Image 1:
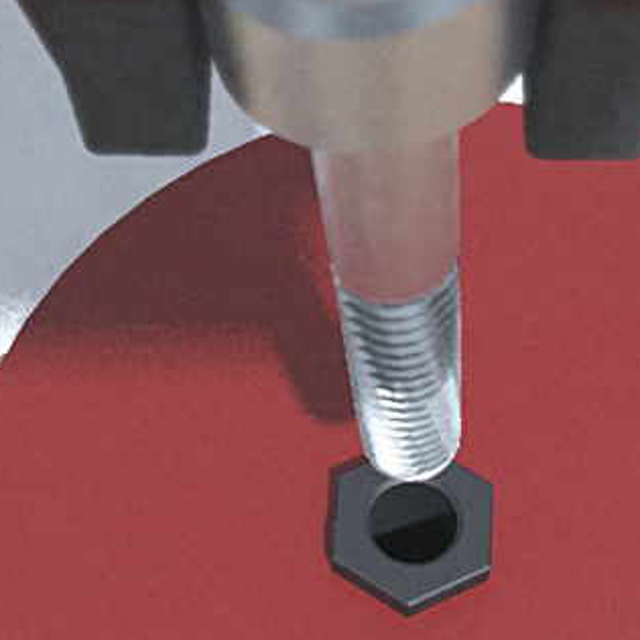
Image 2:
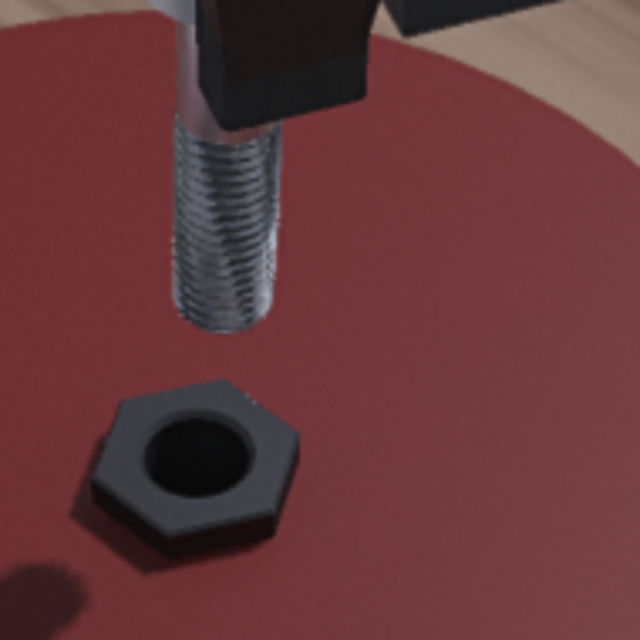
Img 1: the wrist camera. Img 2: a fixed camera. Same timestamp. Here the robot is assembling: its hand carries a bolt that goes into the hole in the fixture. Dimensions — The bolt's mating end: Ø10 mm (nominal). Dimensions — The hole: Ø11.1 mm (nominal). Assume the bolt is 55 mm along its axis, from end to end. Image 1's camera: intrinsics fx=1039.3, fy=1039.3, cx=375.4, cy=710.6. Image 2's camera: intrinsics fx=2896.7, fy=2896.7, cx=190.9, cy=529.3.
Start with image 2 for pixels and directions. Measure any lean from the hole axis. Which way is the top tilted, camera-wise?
Toward the camera.
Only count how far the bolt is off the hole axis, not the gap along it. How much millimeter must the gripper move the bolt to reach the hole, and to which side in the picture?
3 mm to the left
